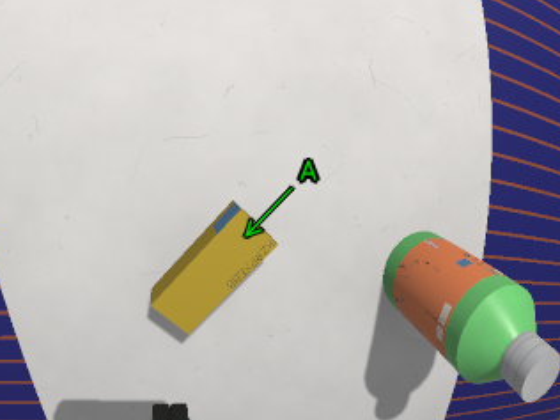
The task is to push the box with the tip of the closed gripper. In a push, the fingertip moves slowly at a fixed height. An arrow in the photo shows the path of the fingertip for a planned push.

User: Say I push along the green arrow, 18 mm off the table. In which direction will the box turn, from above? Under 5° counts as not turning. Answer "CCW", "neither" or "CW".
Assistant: neither
